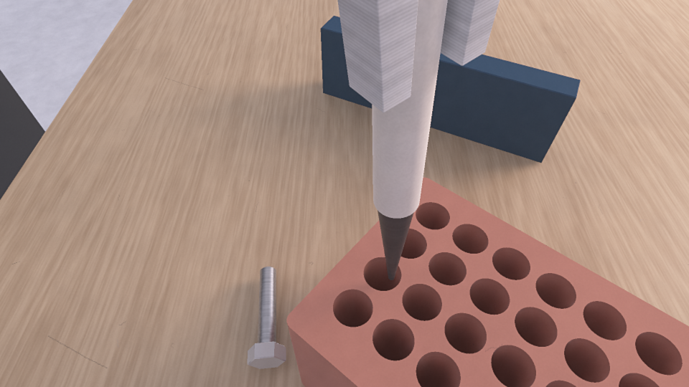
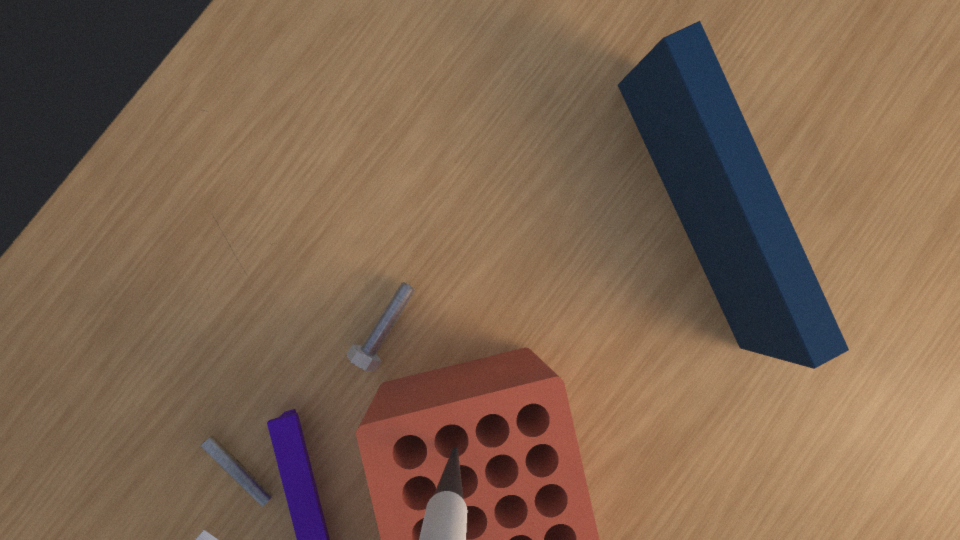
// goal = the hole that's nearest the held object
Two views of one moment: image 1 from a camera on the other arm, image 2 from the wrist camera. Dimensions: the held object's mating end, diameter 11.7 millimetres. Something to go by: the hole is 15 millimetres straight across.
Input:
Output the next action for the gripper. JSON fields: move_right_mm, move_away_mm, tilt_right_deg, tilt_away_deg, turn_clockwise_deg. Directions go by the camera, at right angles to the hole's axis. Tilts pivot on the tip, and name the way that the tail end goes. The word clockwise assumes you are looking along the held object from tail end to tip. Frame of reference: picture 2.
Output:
{"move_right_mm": -1.4, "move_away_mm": -3.6, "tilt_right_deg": 5, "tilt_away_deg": 1, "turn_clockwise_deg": 0}
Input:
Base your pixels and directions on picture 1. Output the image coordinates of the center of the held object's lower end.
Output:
(391, 277)
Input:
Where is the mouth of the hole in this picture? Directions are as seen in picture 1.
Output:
(382, 273)
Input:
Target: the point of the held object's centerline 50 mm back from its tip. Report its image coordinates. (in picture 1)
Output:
(396, 203)
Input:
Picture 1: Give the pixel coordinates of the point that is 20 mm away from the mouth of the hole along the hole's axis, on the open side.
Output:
(386, 246)
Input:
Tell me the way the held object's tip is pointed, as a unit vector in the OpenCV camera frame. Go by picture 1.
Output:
[0.06, 0.60, 0.80]
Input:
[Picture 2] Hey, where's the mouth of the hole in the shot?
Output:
(451, 441)
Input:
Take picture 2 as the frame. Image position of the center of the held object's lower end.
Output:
(455, 449)
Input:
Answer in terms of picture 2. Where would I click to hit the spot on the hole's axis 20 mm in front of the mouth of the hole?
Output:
(452, 460)
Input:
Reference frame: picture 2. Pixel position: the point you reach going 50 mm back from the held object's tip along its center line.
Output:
(447, 508)
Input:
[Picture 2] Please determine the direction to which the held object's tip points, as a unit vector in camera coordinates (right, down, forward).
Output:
[0.00, 0.00, 1.00]
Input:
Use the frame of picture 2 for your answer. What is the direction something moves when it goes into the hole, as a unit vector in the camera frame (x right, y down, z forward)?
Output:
[-0.08, -0.01, 1.00]
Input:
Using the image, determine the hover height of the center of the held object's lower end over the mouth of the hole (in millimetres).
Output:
0.2 mm
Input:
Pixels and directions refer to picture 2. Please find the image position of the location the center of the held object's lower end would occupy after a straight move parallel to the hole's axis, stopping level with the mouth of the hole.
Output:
(455, 449)
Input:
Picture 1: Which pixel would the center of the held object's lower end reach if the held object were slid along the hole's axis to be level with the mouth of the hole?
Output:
(391, 277)
